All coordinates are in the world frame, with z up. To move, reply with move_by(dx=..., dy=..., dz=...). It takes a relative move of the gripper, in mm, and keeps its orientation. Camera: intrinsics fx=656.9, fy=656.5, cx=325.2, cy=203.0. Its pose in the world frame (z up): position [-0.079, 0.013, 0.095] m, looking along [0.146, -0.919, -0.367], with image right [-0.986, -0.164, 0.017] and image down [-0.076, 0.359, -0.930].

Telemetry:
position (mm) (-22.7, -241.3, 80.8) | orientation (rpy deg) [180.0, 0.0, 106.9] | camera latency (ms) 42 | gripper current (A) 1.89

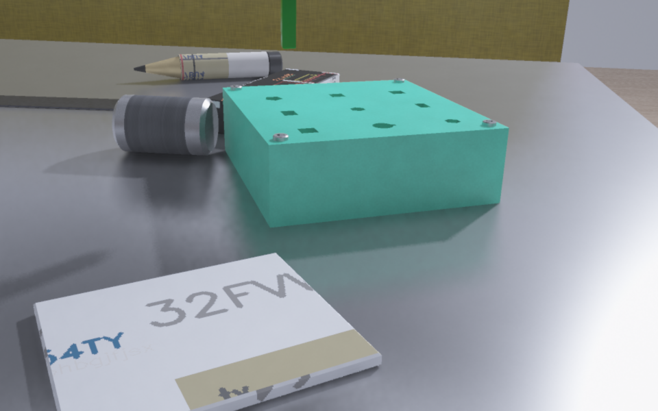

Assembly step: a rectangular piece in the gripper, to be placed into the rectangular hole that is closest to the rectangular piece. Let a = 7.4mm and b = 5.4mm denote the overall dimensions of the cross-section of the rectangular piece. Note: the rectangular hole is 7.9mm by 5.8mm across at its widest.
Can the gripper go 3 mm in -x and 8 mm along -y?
move_by(dx=-3.0, dy=-8.0, dz=0.0)
